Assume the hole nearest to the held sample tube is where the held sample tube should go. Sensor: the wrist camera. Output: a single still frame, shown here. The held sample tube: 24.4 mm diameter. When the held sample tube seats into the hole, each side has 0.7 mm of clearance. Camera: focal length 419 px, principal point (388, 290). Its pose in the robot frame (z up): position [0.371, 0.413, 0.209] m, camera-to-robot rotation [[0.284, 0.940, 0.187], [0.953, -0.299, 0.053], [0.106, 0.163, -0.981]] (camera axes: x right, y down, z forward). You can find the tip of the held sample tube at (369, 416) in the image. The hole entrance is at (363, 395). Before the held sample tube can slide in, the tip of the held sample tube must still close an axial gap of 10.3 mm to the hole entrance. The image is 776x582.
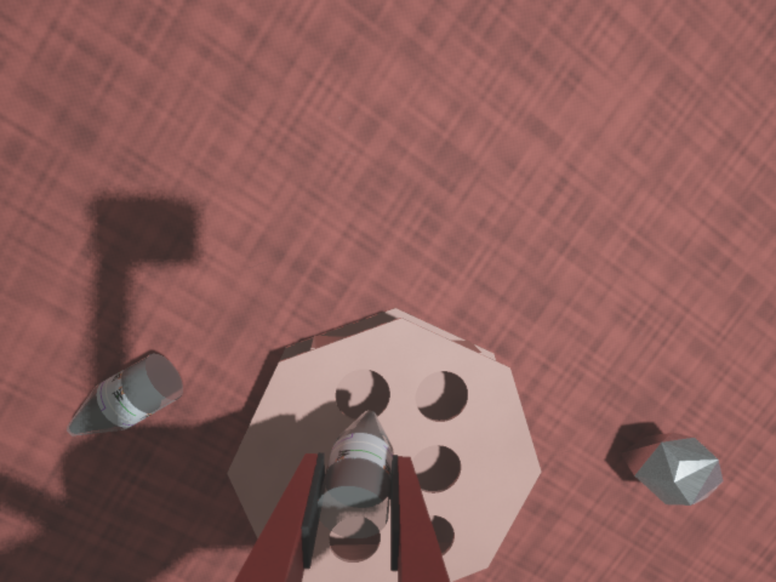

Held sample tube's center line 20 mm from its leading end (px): (363, 448)
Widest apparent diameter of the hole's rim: 55 px
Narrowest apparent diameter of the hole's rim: 51 px
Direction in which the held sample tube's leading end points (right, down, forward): [0.08, -0.38, 0.92]
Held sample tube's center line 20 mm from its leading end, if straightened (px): (372, 439)
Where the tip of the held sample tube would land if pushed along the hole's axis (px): (368, 406)
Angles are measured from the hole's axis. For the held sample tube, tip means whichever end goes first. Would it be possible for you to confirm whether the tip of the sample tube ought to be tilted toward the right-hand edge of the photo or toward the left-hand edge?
It ought to be tilted toward the left-hand edge.
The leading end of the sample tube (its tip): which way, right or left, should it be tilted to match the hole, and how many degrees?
Left, 12°
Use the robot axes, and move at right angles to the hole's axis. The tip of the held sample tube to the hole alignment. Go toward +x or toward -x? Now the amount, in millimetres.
5.8 mm -x
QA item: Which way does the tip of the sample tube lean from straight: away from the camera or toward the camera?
The tip leans 12° toward the camera.
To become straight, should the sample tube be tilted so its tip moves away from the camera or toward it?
It should be tilted so its tip moves away from the camera.
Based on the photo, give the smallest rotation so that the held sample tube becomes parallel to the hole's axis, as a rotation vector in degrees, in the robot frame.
[-14, -10, 0]
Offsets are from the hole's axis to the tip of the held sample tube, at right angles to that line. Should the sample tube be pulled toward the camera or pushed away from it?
pulled
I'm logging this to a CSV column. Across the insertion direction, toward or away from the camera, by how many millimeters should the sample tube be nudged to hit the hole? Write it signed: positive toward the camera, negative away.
5.5
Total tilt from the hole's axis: 17°
